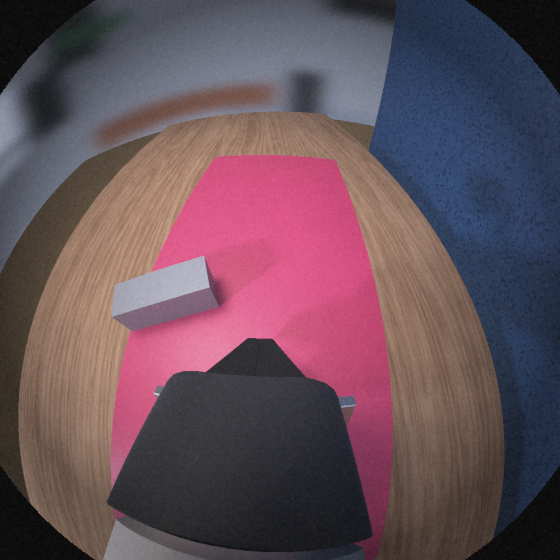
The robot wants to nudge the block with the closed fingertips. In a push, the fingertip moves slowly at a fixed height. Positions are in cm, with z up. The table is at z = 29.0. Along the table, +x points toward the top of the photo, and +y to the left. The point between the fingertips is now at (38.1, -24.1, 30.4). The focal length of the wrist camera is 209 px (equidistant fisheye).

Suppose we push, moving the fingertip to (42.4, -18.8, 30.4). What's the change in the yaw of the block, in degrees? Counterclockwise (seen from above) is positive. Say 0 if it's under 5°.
23

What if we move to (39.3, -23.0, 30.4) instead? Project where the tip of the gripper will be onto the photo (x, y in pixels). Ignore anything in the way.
(243, 327)

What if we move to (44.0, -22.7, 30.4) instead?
(245, 270)
